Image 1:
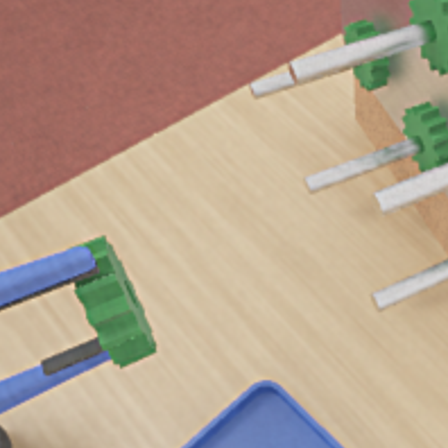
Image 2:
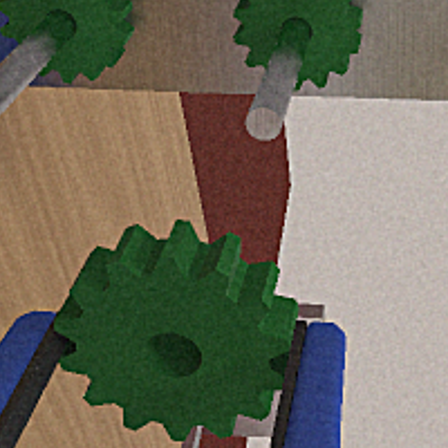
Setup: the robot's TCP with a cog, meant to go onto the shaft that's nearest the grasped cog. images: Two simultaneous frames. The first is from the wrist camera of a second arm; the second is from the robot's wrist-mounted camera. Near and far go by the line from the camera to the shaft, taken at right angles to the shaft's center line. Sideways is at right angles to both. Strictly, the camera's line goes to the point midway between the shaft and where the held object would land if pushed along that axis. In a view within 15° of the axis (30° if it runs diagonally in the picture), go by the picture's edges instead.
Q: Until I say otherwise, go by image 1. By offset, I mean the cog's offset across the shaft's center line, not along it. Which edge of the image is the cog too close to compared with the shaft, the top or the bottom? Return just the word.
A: top
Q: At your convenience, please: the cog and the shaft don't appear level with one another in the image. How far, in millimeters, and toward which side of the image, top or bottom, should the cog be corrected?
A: Toward the bottom, 2.5 mm
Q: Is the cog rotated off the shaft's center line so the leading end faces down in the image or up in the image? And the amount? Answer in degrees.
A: up, 1°
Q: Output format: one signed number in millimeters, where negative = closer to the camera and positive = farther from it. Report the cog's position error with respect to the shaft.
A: 1.6
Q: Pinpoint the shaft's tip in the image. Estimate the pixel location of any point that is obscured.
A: (376, 205)
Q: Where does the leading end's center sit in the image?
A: (131, 294)
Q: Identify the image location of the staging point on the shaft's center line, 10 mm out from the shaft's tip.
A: (345, 218)
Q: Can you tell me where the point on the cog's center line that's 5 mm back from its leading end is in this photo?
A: (110, 302)
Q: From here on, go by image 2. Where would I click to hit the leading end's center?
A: (187, 314)
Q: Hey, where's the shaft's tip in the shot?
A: (263, 124)
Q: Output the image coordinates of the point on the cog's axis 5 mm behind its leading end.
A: (179, 336)
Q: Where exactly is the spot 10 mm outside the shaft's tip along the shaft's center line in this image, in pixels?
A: (255, 146)
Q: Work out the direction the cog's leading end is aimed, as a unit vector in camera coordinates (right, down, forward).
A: [0.05, -0.53, 0.85]
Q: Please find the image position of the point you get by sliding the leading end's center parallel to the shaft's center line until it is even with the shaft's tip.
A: (262, 111)
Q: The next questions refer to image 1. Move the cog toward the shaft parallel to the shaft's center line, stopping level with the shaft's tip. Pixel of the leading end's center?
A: (371, 197)
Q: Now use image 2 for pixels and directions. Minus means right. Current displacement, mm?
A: 1.1 mm
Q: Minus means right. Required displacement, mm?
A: -1.1 mm
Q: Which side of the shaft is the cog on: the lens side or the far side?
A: the lens side
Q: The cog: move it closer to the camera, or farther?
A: Farther
